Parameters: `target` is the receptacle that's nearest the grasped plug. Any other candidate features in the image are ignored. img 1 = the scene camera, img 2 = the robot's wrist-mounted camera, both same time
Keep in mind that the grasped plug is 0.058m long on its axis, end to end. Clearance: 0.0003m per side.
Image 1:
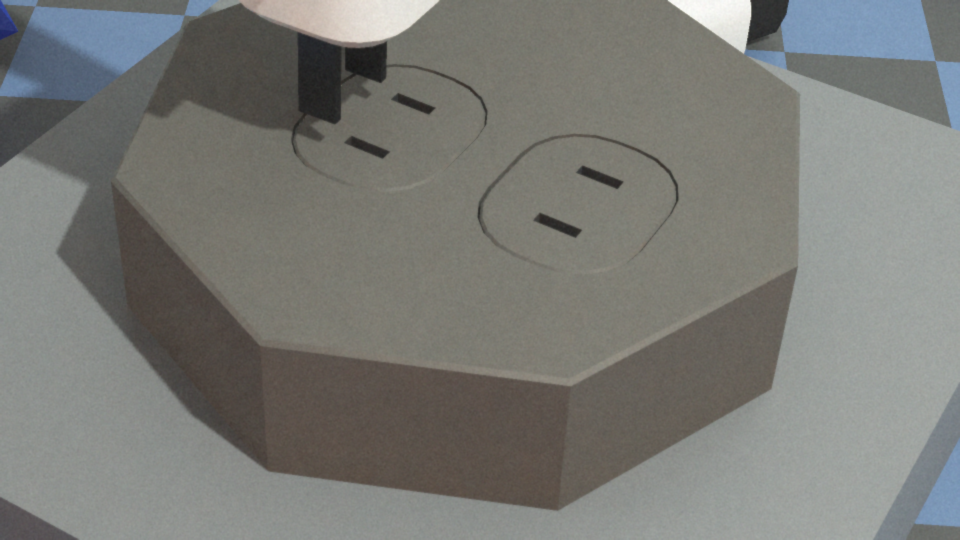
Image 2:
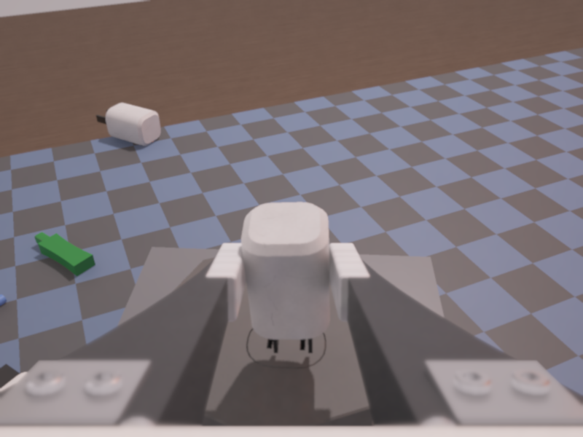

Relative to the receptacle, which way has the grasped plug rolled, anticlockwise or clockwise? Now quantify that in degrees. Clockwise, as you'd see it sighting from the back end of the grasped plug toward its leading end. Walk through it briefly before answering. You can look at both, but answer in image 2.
Across its leading end, its midline runs from (274, 347) to (312, 347)
Matched to the receptacle, that would run from (274, 346) to (312, 347)
So it's rolled about 2° anticlockwise
Answer: anticlockwise, 2 deg

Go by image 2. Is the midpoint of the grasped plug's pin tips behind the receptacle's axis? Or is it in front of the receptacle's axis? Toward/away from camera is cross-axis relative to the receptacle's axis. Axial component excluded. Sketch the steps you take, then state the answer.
Image 2: leading end at (293, 347), receptacle at (286, 342)
Image 1: leading end at (342, 96), receptacle at (390, 125)
Let g be the gap along the axis, d the offset away from image 2's camera, and s the offset to the right in image 2
s ≈ 2.7 mm
In image 2 it looks -1.8 mm out along the axis: 0.67 g + 0.75 d - 0.01 s = -1.8
In image 1 it looks 4.2 mm out along the axis: 0.79 g - 0.29 d - 0.54 s = 4.2
Solving: g = 4.7 mm, d = -6.6 mm
Answer: in front

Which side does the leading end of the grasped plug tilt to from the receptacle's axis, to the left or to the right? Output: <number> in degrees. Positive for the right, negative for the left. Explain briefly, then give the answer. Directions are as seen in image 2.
Leading end at (293, 347)
50 mm back along its center line: (286, 241)
If it were straight, that would be at (292, 241)
The difference has a component of 6.6 px to the left
At about 3.13 px/mm, that's 6.6 / 3.13 = 2.1 mm
Its back end leans asin(2.1 / 50) = 2° that way, so its leading end points to the right
Answer: 2

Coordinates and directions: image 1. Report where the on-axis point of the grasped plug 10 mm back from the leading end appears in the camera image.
(343, 38)

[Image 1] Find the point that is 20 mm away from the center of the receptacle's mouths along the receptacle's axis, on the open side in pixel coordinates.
(391, 12)

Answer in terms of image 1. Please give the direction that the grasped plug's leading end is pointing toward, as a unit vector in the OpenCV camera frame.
[-0.06, 0.76, 0.64]

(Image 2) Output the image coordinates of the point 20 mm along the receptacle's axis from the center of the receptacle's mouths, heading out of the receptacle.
(285, 305)

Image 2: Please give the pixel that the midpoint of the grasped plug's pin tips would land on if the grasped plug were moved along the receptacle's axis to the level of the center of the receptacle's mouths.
(293, 355)

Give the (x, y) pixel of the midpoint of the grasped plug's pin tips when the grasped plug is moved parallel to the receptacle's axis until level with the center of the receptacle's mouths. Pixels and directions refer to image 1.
(343, 121)

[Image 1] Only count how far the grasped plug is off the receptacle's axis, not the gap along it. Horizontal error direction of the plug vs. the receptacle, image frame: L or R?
L
